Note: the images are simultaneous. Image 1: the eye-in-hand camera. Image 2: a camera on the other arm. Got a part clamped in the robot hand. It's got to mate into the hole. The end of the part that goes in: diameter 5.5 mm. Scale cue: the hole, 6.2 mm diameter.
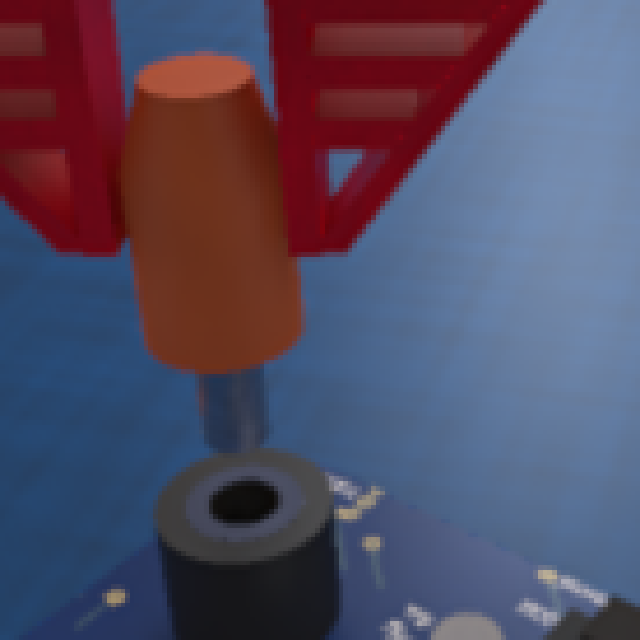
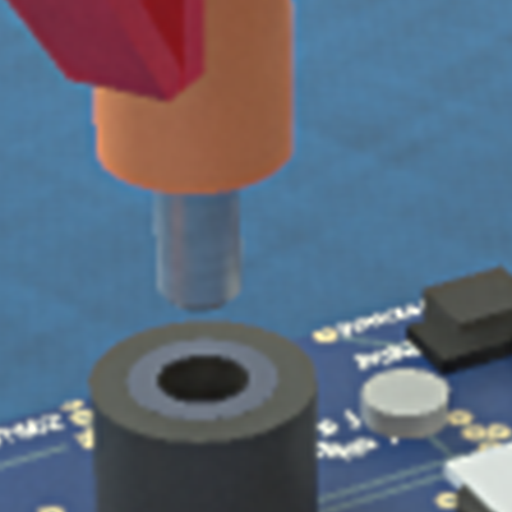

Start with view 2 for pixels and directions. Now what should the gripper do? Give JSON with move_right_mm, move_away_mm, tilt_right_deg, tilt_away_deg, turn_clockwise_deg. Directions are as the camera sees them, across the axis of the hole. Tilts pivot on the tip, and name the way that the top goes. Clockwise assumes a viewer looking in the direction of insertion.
{"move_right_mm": 0.0, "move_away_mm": -0.1, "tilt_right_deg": 0, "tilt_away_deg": 0, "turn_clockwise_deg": 0}
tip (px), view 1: (238, 441)
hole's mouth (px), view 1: (244, 502)
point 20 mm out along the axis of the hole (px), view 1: (221, 299)
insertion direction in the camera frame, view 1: [0.00, 0.86, 0.51]
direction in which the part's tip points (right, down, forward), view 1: [0.00, 0.86, 0.51]
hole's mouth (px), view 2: (202, 379)
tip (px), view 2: (200, 296)
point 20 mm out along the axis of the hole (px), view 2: (194, 108)
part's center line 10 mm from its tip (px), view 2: (195, 159)
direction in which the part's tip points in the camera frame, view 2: [0.01, 0.79, 0.61]
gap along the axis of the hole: 6.4 mm
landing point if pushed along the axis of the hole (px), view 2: (202, 379)
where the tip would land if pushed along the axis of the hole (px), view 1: (245, 502)
